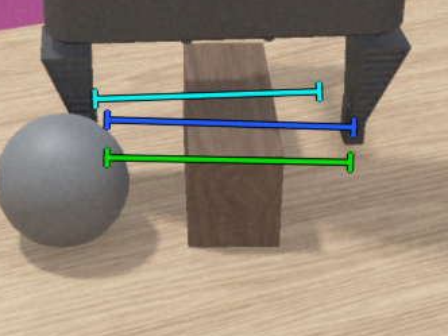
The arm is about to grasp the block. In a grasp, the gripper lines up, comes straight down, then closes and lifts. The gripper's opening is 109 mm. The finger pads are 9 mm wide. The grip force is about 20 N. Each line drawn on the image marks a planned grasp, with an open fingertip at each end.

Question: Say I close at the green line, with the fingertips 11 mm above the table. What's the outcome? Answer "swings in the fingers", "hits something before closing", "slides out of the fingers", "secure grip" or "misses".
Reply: secure grip
